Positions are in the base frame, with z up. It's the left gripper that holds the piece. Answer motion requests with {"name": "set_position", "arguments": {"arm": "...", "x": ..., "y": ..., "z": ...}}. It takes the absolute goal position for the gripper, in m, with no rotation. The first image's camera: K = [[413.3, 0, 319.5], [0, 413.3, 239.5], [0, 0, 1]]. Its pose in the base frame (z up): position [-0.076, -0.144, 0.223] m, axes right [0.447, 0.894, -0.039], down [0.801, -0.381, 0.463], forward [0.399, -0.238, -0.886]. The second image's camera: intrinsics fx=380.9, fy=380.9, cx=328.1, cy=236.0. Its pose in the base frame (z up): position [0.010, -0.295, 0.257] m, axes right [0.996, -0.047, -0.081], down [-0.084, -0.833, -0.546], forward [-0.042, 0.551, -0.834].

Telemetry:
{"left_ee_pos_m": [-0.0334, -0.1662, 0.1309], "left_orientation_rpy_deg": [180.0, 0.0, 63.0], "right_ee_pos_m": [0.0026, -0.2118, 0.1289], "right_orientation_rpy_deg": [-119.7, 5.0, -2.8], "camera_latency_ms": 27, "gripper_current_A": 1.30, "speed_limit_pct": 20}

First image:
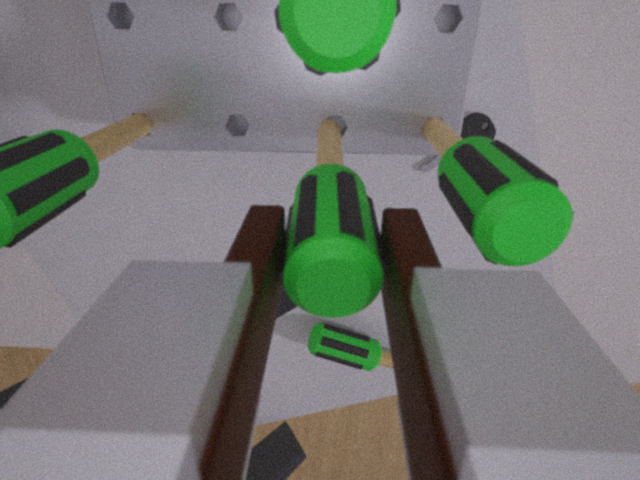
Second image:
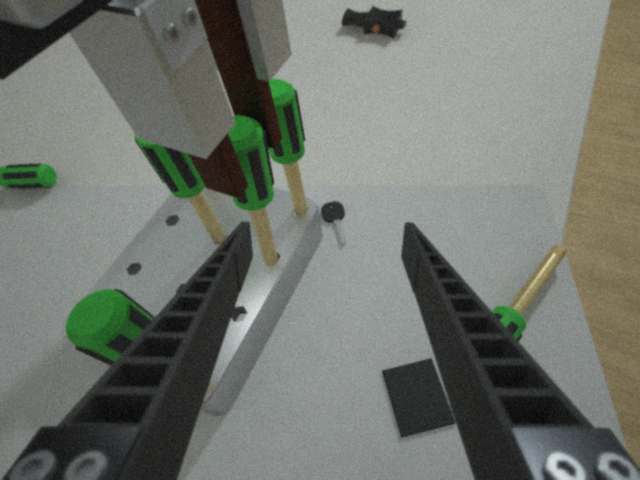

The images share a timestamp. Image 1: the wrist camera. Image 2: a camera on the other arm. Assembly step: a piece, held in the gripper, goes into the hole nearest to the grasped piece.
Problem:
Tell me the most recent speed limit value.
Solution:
20%
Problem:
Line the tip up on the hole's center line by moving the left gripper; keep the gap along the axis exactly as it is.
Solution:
{"name": "set_position", "arguments": {"arm": "left", "x": -0.0327, "y": -0.1635, "z": 0.1309}}
